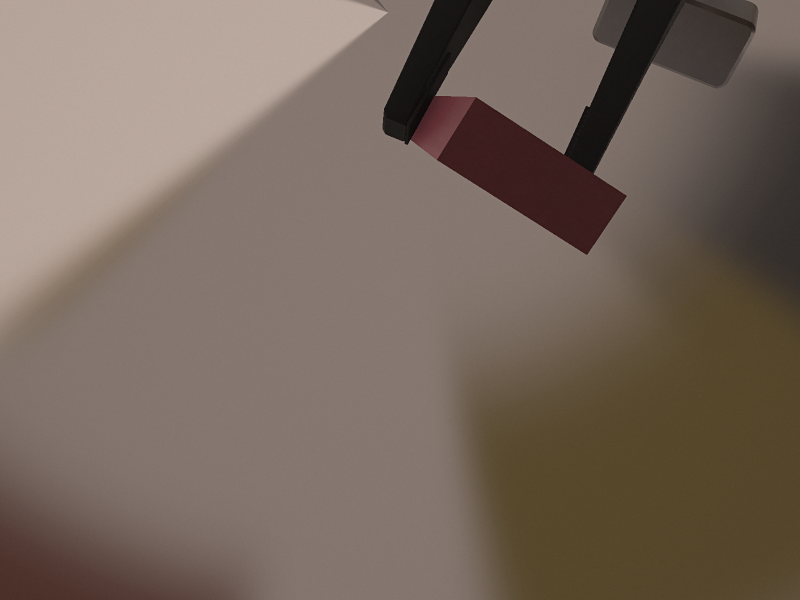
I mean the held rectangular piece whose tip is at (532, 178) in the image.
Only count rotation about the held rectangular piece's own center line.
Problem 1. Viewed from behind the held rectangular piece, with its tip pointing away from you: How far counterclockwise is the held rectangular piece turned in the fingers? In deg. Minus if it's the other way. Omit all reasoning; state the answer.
10

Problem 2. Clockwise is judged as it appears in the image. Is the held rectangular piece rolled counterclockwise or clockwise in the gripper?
Clockwise
